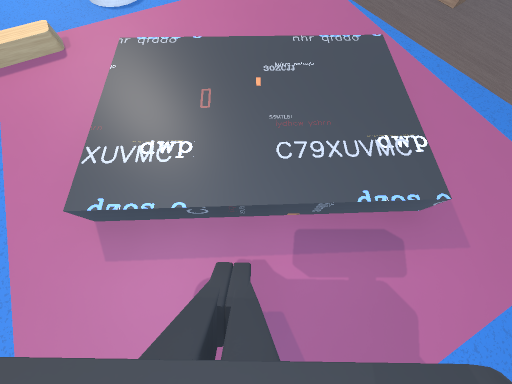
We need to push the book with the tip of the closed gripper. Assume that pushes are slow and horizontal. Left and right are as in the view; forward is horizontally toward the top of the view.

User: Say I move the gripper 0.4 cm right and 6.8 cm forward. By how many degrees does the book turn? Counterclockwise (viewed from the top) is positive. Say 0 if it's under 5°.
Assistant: 0

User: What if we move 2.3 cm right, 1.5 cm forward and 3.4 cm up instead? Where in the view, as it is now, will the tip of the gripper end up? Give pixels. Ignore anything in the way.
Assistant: (287, 236)

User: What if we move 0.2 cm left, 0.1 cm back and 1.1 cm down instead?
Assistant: (231, 280)

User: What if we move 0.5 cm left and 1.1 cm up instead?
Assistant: (221, 278)

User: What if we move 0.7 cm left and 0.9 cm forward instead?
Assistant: (221, 259)

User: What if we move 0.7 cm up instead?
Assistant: (232, 278)

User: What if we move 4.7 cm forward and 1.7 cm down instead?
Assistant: (238, 201)
